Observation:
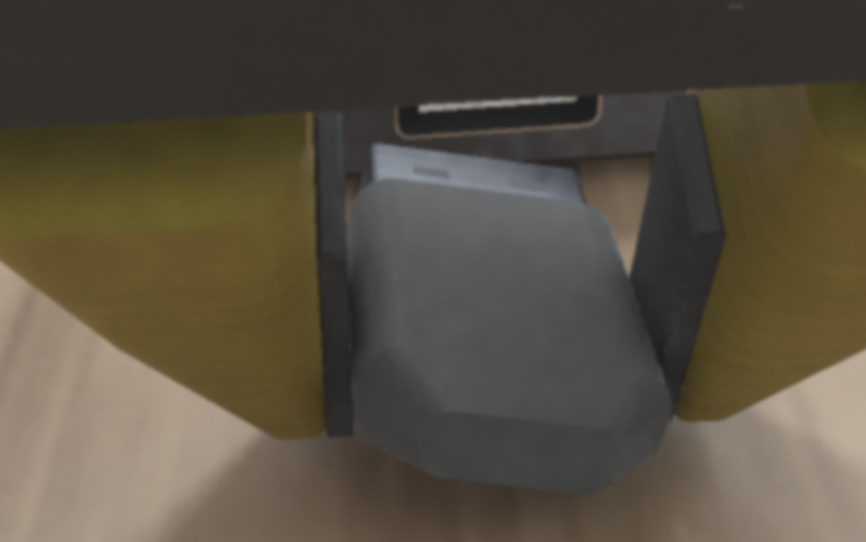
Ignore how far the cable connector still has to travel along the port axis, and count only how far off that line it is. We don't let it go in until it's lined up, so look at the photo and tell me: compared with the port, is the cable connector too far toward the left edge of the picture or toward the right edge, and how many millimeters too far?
Toward the left edge, 5.3 mm
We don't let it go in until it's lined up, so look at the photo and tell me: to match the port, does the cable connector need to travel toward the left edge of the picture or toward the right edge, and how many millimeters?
Toward the right edge, 5.3 mm
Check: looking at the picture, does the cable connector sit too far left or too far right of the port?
Too far left
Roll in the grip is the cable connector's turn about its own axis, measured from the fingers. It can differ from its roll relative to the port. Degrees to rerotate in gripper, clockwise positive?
-11.1°
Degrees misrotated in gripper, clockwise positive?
+11.1°
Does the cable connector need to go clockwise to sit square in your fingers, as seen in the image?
No
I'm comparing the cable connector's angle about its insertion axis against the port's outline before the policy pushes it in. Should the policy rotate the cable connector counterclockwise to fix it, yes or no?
Yes.
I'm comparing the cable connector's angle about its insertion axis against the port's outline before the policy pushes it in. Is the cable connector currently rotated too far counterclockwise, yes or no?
No.
